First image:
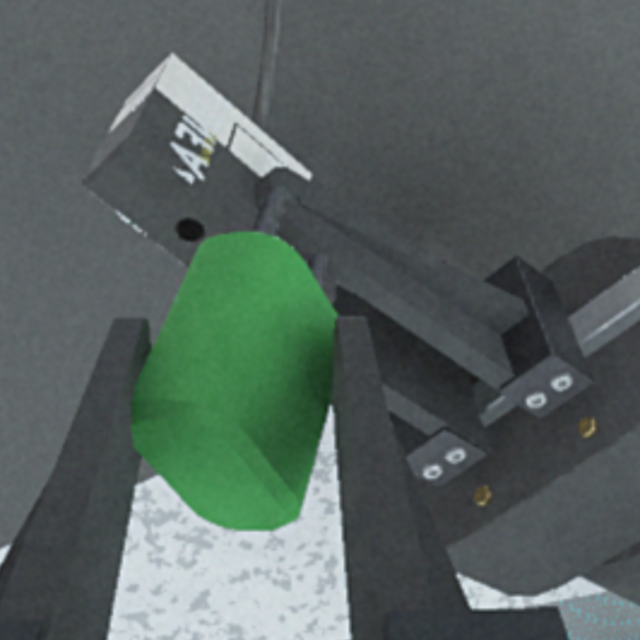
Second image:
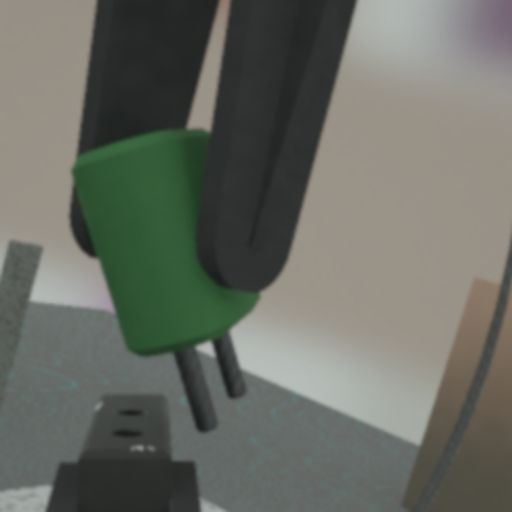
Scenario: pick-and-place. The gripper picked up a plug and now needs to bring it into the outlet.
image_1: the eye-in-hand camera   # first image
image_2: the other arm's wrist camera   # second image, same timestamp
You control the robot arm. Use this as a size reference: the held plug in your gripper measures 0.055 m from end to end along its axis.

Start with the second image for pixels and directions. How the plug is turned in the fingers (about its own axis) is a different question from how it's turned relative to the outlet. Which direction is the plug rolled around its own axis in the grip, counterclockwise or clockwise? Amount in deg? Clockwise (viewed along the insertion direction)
27° counterclockwise
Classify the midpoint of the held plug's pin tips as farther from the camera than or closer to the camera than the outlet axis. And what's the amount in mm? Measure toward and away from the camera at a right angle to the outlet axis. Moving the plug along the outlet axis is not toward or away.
3.5 mm closer
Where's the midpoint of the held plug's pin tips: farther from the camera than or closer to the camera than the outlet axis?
Closer
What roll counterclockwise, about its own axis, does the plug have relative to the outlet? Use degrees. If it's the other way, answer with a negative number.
-24
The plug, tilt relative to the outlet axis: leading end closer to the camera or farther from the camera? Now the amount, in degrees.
3° farther
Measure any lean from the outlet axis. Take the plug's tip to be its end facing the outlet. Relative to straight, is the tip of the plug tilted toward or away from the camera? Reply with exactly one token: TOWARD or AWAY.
AWAY
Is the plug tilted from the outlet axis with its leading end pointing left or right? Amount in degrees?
18° right
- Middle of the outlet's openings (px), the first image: [225, 259]
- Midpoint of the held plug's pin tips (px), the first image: [300, 226]
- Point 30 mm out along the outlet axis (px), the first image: [199, 356]
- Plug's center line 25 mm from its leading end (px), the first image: [264, 327]
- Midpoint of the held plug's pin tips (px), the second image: [224, 411]
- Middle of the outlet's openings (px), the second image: [130, 422]
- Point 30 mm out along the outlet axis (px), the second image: [132, 273]
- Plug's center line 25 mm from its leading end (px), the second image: [188, 291]
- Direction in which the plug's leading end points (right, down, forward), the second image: [0.28, 0.95, 0.15]
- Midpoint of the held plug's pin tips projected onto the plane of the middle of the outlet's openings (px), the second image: [223, 426]
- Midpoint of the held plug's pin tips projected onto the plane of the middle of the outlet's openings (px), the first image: [302, 217]
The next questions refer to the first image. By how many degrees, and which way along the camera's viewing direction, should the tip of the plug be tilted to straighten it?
17° away from the camera
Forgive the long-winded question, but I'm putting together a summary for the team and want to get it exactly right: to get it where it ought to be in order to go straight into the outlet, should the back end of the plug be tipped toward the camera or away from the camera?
Toward
